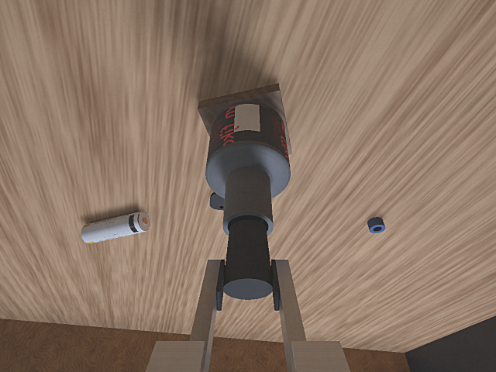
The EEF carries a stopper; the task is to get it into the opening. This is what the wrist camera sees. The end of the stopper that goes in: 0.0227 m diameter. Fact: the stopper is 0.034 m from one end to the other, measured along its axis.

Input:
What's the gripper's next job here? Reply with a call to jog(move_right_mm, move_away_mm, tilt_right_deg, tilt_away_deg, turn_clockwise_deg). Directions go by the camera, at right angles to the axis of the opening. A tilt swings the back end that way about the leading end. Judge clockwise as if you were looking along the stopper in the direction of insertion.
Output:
jog(0.1, 0.0, 0, 0, 0)

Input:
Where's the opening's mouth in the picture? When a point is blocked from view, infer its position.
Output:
[248, 227]

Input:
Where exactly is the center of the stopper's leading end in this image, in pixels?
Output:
[247, 230]

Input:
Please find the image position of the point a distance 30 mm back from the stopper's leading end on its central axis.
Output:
[247, 282]

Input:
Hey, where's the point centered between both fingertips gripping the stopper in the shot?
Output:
[247, 268]

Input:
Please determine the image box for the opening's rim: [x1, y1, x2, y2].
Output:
[227, 215, 268, 238]

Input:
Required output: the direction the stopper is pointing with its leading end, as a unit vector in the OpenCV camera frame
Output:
[0.00, -0.74, 0.67]

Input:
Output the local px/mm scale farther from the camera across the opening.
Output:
1.0

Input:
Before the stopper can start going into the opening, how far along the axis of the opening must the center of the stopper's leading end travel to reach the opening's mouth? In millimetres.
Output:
2 mm

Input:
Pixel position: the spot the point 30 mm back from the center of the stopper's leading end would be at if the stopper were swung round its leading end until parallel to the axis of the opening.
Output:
[247, 282]
